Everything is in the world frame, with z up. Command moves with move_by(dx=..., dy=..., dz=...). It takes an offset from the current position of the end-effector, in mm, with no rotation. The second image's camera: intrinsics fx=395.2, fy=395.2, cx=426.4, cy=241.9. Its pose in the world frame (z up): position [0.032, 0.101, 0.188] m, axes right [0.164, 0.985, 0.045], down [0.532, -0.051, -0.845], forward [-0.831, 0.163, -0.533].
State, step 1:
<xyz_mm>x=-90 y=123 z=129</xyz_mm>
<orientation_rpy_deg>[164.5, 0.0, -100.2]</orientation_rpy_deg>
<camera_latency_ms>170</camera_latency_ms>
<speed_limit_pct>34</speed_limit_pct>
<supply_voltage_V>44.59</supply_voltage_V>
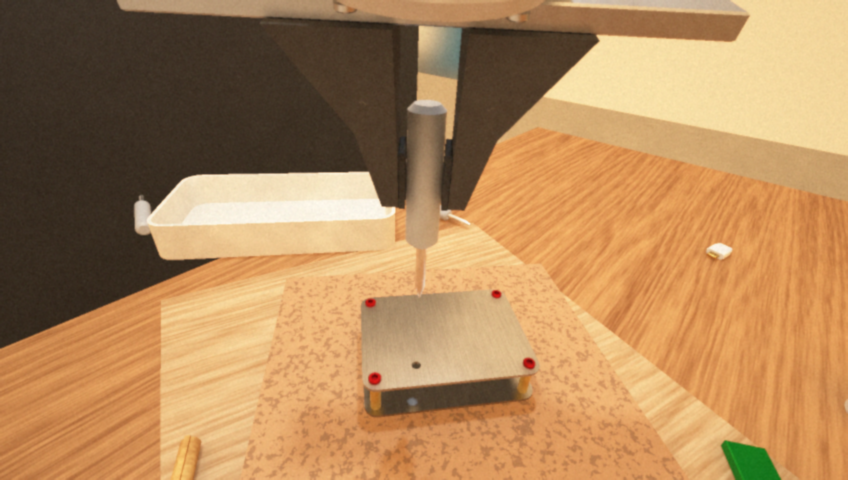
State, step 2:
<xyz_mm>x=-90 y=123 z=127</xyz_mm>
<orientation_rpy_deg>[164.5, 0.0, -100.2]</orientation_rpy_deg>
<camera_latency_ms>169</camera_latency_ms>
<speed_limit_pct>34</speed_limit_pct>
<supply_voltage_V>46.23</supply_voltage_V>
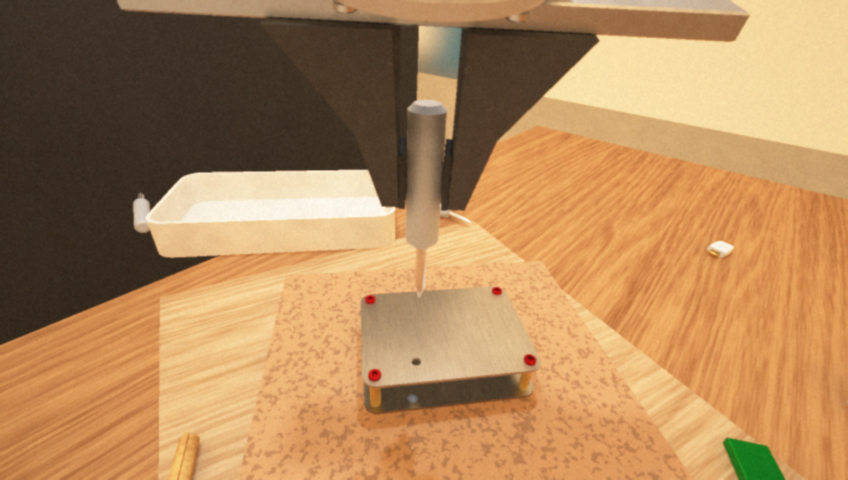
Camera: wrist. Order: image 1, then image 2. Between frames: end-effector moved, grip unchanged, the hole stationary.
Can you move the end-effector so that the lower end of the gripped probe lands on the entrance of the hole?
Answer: move_by(dx=0, dy=0, dz=-39)
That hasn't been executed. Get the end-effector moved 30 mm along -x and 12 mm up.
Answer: move_by(dx=-30, dy=0, dz=12)
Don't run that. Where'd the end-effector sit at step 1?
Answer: x=-90 y=123 z=129
